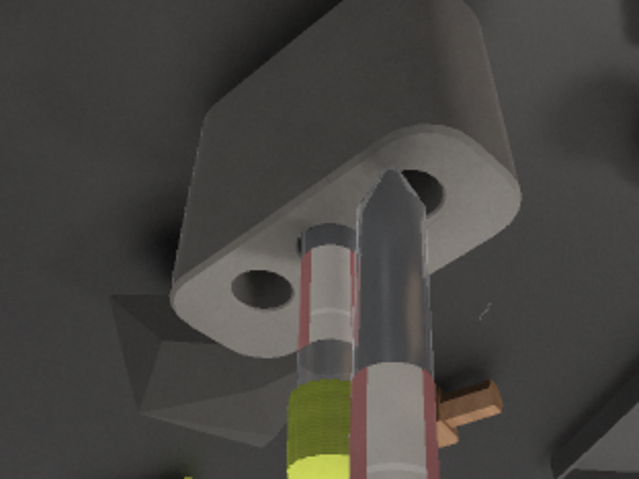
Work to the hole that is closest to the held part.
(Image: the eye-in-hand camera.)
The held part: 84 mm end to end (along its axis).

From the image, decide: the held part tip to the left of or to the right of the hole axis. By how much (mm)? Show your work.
Tip at (391, 171), hole at (408, 197)
Gap along the axis ≈ 3.6 mm
Pushed straight in, it lands at (390, 157)
Its miss has a component of 15.4 px left
Scale that way ≈ 5.88 px/mm
Offset = 15.4 / 5.88 = 2.6 mm
Final answer: 2.6 mm left

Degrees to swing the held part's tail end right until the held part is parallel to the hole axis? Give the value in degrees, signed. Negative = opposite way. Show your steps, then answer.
Tip at (391, 171)
50 mm back along its center line: (393, 443)
If it were straight, that would be at (411, 443)
The difference has a component of 17.8 px left
At about 8.27 px/mm, that's 17.8 / 8.27 = 2.2 mm
Its tail end leans asin(2.2 / 50) = 3° that way, so its tip points right
Final answer: 3

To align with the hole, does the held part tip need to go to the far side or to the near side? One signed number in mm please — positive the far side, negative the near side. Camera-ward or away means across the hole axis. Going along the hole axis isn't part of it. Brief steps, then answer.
Tip at (391, 171), hole at (408, 197)
Gap along the axis ≈ 3.6 mm
Pushed straight in, it lands at (390, 157)
Its miss has a component of 41.0 px to the near side
Scale that way ≈ 4.3 px/mm
Offset = 41.0 / 4.3 = 9.5 mm
Final answer: 9.5

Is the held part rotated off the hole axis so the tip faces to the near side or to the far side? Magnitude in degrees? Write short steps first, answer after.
If it were straight, the held part would be seen about 42° from end-on
It's seen about 42° from end-on
Its tail end leans 42 - 42 = 0°
Final answer: 0 deg

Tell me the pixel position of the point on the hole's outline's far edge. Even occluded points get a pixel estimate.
(410, 221)

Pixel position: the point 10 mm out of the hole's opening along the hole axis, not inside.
(412, 238)

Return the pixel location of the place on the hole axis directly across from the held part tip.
(410, 211)
